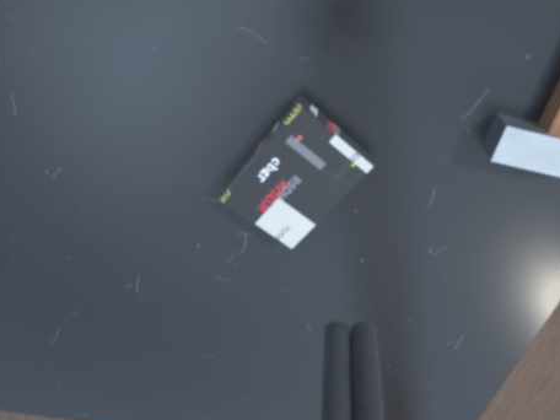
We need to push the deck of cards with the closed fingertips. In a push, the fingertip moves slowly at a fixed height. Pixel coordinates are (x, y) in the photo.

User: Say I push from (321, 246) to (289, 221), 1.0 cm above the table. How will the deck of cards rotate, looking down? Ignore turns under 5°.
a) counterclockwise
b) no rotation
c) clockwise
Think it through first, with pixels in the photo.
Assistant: In the photo, it goes mostly left.
The center of mass is at (295, 178).
The push's line passes below the center of mass.
Pushing left, below the center of mass, turns it clockwise.
Answer: c
